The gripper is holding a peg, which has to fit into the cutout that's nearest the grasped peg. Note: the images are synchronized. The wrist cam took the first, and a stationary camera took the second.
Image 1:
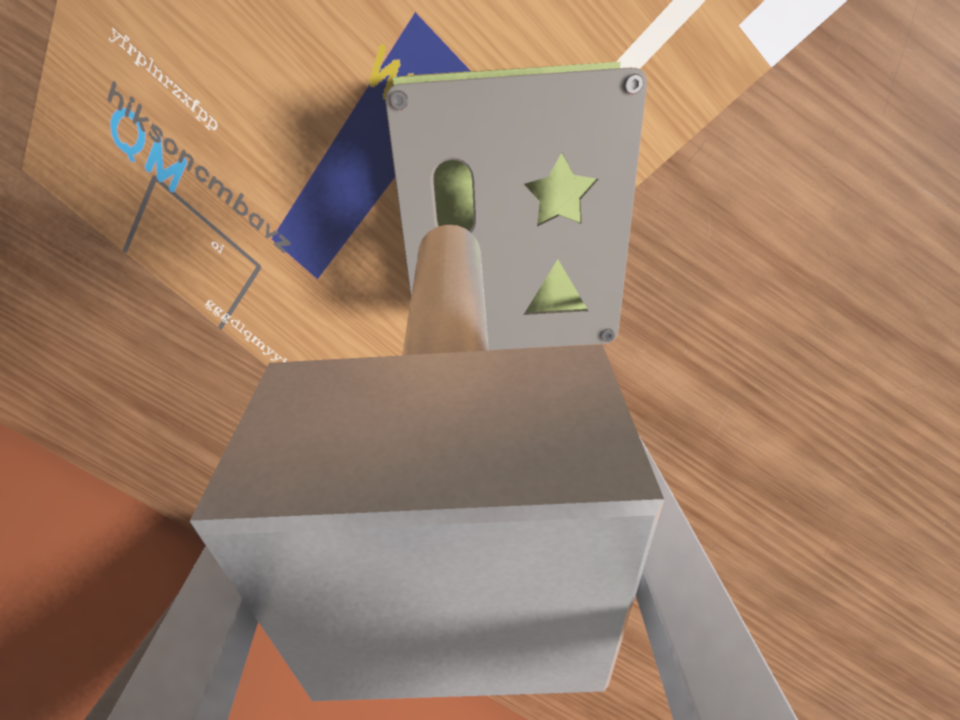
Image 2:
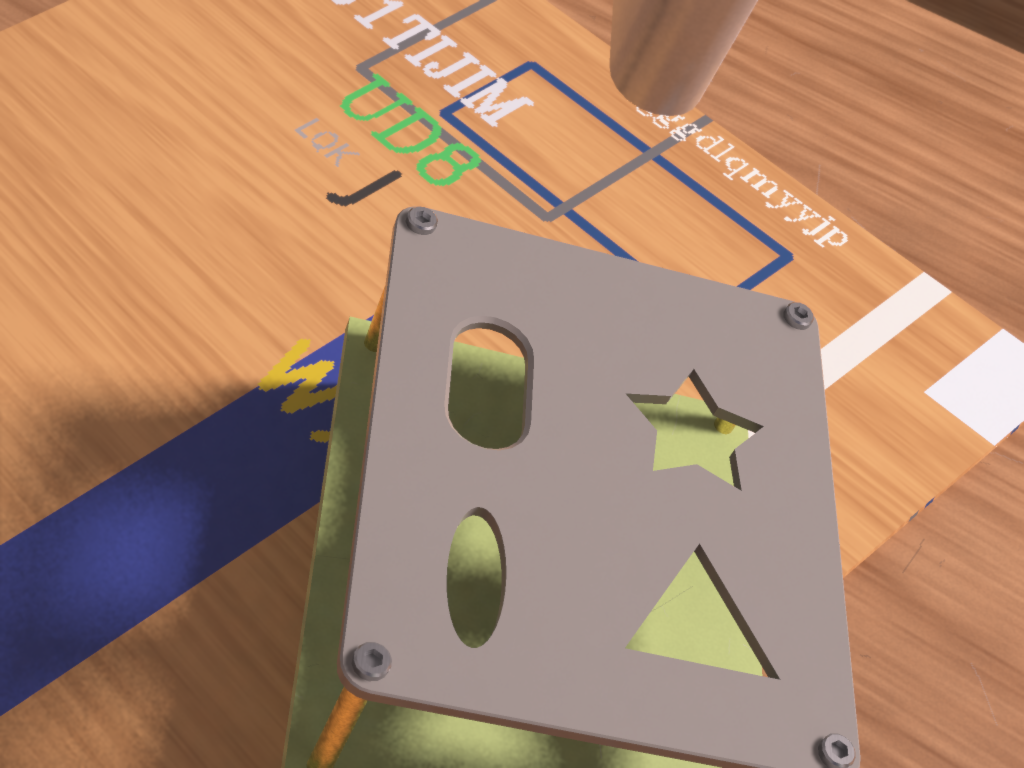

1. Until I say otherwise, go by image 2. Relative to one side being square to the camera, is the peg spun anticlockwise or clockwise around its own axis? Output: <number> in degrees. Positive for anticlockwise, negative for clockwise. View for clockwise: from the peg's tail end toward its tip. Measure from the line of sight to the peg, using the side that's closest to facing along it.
18
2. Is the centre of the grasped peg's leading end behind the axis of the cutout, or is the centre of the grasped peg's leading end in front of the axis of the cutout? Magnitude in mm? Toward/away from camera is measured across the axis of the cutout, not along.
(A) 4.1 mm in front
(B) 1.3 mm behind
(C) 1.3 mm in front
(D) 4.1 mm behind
B
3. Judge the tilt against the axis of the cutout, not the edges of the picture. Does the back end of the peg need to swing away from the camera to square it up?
Yes
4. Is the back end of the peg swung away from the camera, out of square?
No
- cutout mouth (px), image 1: [453, 201]
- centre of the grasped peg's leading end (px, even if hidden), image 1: [452, 282]
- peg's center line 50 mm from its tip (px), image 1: [449, 415]
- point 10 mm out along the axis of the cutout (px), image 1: [453, 207]
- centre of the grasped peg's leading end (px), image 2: [655, 43]
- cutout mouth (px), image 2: [490, 380]
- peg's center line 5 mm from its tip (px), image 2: [666, 22]
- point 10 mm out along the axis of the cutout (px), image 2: [504, 351]
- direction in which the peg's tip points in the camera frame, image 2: [-0.29, 0.51, 0.81]
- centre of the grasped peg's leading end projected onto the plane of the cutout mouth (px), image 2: [493, 377]
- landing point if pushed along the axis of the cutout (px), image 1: [455, 198]
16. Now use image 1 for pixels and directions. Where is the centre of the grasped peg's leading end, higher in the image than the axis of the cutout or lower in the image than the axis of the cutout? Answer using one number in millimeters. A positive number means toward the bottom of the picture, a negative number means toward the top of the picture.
-1.2
